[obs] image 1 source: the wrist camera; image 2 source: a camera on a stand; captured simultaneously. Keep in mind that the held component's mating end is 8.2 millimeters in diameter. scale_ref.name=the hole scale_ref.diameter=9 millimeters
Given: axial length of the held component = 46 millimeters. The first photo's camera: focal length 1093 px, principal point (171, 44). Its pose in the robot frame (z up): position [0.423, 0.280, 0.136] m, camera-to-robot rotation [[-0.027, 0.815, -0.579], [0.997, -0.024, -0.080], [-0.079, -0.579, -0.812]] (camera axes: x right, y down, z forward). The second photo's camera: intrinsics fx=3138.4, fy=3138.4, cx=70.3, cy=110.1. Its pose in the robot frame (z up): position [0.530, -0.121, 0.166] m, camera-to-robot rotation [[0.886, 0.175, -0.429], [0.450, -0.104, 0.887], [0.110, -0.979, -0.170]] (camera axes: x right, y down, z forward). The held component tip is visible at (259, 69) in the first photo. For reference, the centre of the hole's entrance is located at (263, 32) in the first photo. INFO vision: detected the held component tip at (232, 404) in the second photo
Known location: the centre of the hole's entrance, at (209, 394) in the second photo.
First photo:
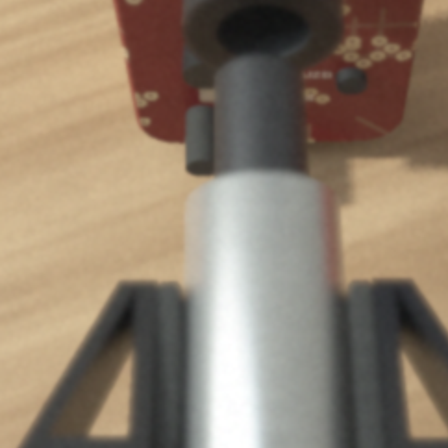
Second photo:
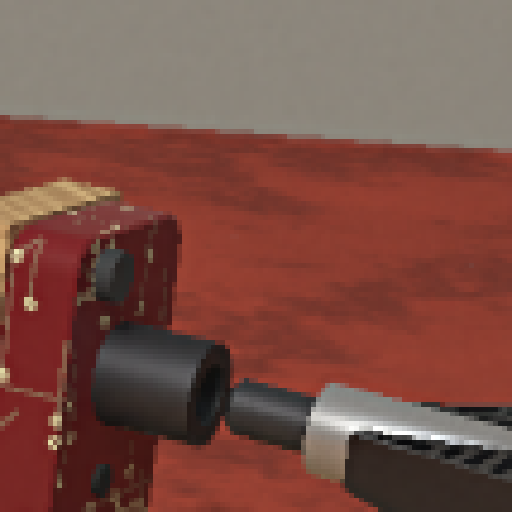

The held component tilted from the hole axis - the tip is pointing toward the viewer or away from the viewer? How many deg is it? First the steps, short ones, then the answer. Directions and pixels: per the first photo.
If it were straight, the held component would be seen about 56° from end-on
It's seen about 57° from end-on
Its back end leans 57 - 56 = 1° away from the viewer, so its tip points toward the viewer
Answer: 1° toward
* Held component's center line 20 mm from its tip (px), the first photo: (263, 273)
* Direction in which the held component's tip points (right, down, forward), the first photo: [0.02, -0.83, 0.56]
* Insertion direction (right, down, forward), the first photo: [0.03, -0.82, 0.58]
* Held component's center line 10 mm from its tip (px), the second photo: (296, 421)
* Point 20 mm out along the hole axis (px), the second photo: (339, 425)
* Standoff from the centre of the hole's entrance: 3.8 mm
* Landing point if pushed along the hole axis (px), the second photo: (208, 398)
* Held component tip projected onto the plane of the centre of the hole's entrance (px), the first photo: (258, 36)
